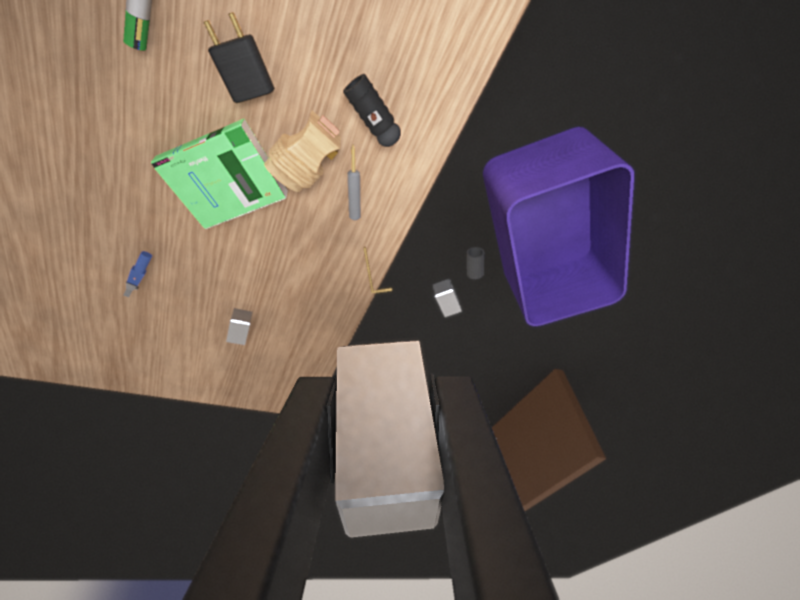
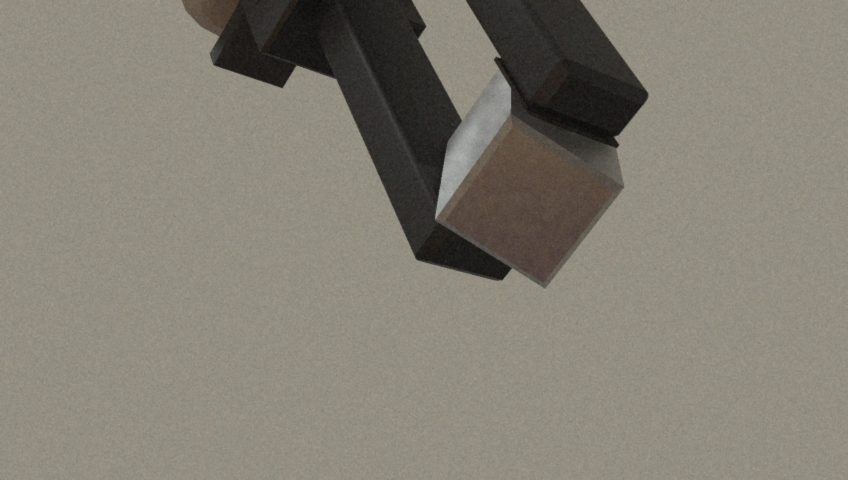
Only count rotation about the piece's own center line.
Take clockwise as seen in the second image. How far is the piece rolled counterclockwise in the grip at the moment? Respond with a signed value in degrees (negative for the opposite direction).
0
